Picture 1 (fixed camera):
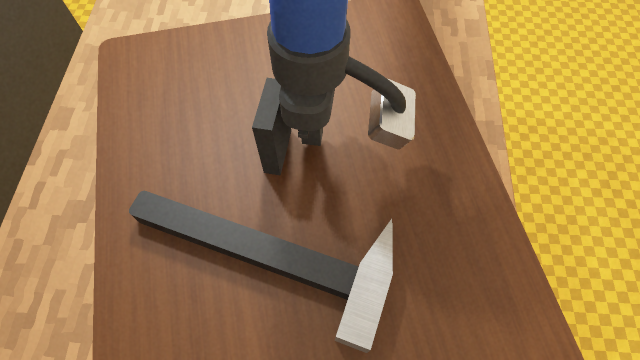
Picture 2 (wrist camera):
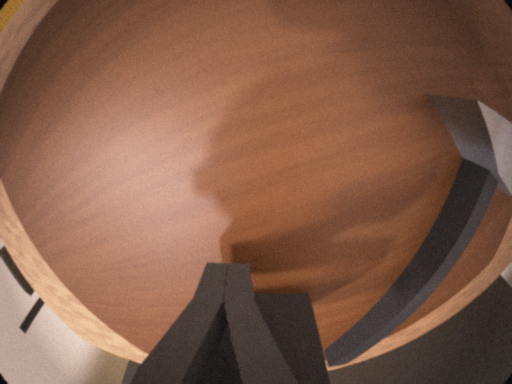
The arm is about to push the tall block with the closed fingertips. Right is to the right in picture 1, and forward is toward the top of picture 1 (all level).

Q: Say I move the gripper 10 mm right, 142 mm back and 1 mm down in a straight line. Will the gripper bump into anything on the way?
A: Yes.
